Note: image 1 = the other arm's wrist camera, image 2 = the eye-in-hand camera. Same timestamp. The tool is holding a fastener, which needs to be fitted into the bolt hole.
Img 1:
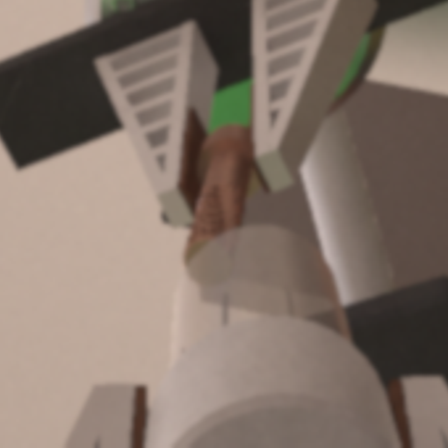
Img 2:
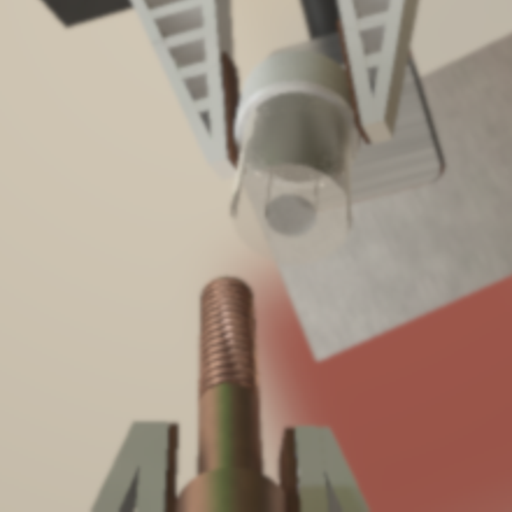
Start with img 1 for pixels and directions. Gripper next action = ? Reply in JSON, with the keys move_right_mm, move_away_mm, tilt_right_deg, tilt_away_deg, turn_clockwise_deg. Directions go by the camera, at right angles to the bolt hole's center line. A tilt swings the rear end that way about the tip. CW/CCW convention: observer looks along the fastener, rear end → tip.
{"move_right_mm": 4.9, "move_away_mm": -4.6, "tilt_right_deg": -8, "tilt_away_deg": 2, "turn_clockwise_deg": 0}
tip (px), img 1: (207, 262)
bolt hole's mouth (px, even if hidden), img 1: (257, 306)
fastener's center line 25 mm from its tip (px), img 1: (231, 167)
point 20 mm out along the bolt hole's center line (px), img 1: (248, 212)
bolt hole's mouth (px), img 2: (290, 215)
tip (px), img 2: (227, 296)
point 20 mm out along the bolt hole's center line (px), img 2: (280, 335)
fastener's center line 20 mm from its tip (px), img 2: (230, 463)
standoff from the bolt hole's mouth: 18.2 mm
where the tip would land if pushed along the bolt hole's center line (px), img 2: (244, 192)
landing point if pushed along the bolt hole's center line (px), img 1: (207, 357)
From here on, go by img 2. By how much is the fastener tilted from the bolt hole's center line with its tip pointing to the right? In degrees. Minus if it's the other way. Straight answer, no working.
-8
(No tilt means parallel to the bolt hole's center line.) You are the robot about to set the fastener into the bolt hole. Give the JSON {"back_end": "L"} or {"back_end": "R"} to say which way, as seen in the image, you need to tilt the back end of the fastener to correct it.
{"back_end": "L"}
